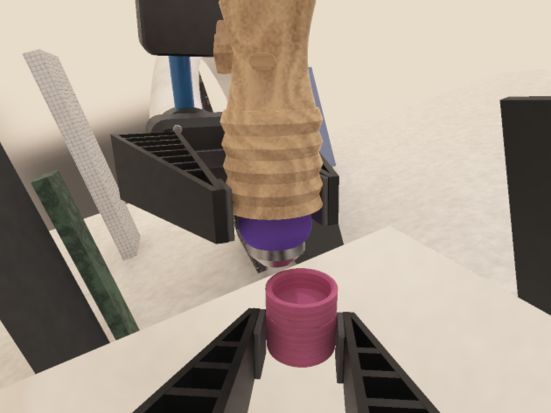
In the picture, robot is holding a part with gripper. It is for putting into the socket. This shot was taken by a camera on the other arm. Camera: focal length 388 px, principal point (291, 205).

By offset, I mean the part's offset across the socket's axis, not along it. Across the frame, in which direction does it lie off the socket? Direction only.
left
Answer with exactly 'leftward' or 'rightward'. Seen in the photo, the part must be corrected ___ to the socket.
rightward
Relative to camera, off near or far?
Far
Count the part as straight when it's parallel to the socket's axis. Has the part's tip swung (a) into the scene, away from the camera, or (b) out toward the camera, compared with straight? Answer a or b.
b
